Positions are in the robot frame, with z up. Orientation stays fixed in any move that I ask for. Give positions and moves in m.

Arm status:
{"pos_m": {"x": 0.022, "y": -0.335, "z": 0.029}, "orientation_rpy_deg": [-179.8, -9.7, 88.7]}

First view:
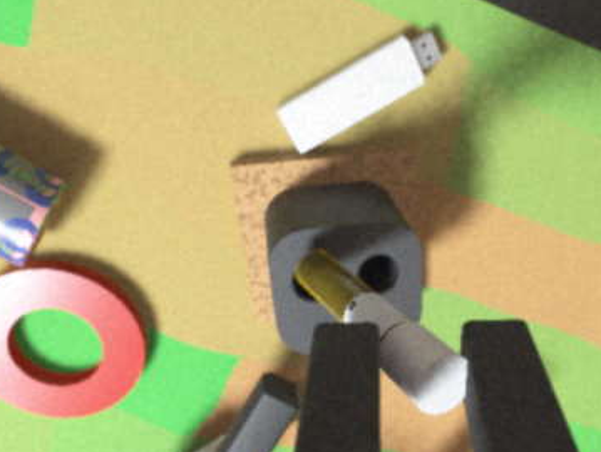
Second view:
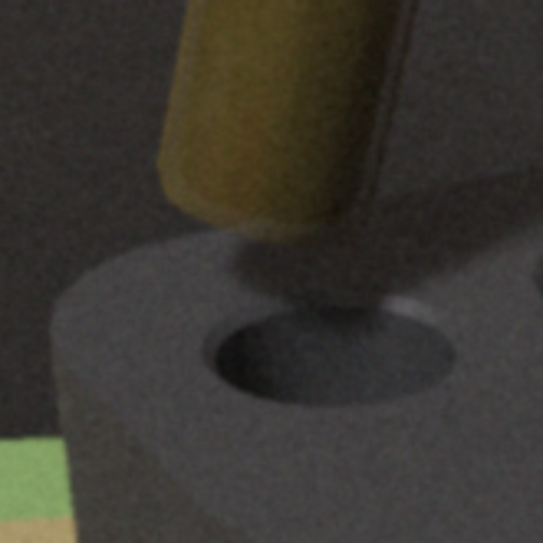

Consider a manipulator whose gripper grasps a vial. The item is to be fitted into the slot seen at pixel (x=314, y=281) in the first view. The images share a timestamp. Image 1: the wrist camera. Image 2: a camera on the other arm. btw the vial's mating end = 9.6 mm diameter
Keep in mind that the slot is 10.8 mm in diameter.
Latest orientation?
[-179.8, -9.7, 88.7]

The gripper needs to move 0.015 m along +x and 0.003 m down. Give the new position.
{"x": 0.037, "y": -0.335, "z": 0.026}
